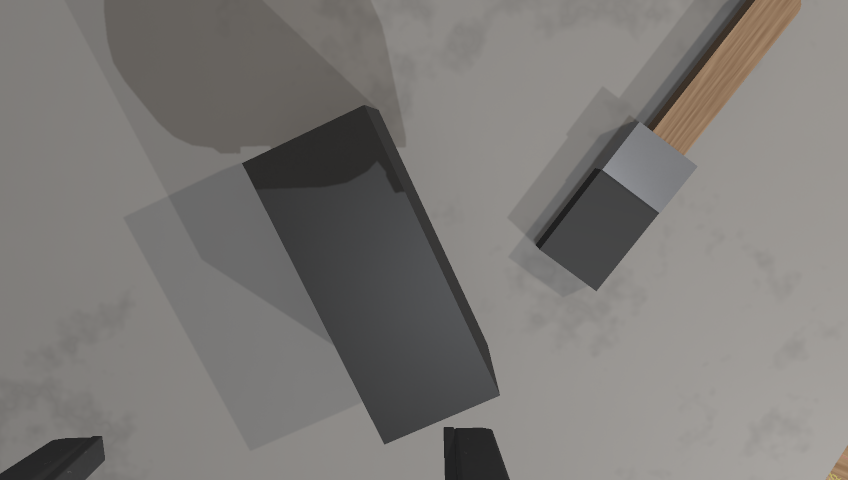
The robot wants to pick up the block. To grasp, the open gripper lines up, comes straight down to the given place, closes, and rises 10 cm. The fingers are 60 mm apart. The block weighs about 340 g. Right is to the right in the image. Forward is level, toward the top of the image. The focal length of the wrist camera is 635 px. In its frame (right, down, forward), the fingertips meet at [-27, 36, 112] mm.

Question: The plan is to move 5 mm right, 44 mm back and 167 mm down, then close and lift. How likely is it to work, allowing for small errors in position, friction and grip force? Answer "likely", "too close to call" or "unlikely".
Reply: unlikely

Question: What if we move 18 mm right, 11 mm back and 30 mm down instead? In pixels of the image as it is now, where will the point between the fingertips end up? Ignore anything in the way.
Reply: [389, 423]

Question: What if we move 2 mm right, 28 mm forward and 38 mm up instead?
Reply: [194, 367]
